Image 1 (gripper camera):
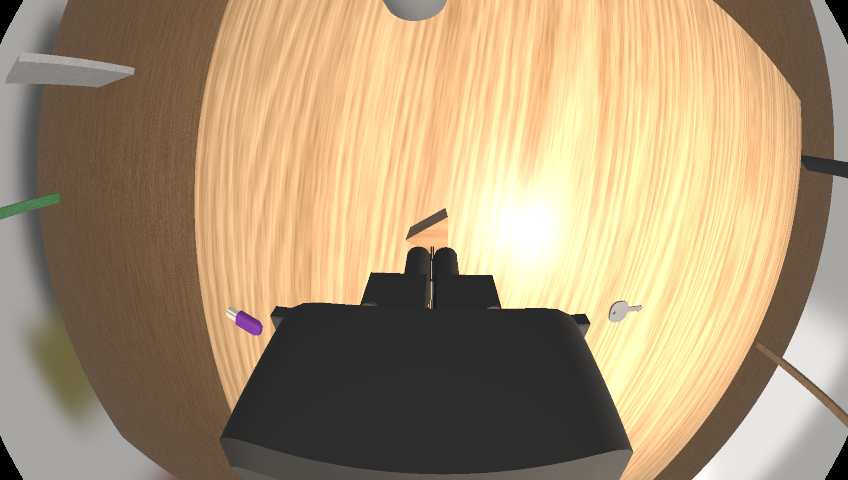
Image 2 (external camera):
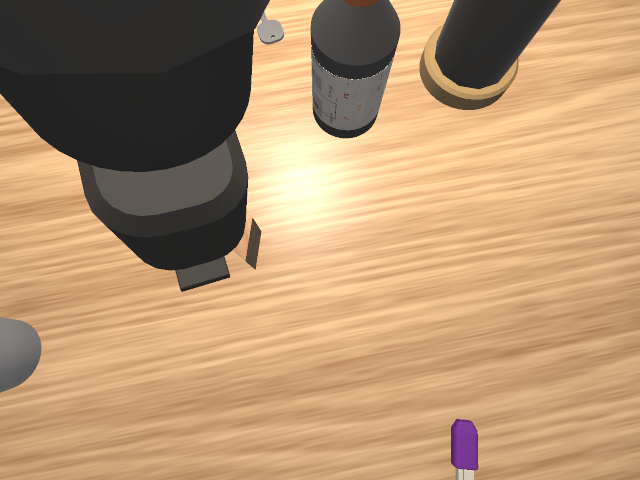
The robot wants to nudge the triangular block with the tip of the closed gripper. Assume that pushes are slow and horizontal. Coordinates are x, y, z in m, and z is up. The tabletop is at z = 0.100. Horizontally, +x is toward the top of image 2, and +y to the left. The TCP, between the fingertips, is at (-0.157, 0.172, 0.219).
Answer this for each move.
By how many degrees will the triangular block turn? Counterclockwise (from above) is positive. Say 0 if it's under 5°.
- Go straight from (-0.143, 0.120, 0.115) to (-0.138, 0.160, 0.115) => 37
